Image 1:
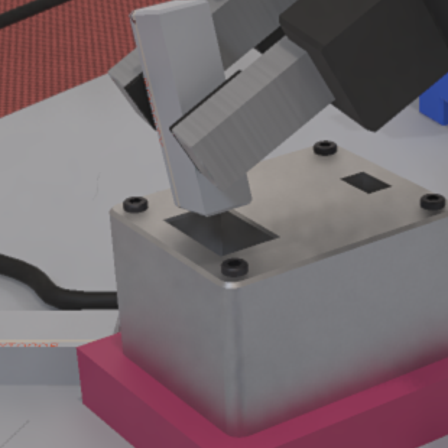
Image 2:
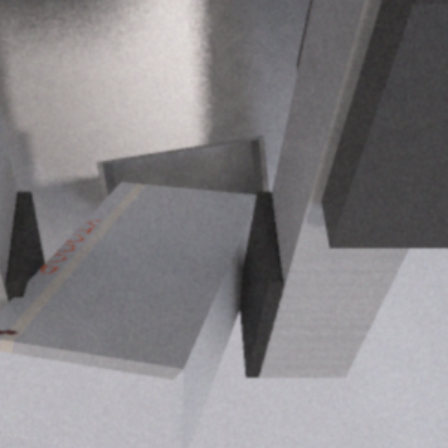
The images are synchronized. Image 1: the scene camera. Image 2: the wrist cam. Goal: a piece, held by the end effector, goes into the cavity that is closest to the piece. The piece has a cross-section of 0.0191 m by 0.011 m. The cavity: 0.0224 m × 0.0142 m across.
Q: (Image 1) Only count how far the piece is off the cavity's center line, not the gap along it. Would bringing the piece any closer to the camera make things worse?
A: Yes

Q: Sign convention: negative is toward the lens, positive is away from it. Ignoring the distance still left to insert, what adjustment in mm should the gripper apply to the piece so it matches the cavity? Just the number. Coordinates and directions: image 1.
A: 0.8

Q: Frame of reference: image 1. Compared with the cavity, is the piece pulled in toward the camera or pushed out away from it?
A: Pulled in

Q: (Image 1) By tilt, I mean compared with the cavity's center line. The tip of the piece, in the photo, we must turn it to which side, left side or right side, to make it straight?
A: left

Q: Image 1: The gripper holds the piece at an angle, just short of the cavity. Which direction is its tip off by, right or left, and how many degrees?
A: Right, 10 degrees

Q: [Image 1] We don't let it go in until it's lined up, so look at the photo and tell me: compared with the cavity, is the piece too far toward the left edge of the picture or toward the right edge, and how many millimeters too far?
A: Toward the left edge, 1.3 mm

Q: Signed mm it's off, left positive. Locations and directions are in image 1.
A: 1.3 mm

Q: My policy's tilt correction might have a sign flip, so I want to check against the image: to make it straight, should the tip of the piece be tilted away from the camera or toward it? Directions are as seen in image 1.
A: The tip should be tilted away from the camera.

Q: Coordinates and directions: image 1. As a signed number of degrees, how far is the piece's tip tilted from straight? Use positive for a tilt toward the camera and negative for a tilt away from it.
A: +13°

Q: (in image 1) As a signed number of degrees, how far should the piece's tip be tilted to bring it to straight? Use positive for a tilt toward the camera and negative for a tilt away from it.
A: -13°
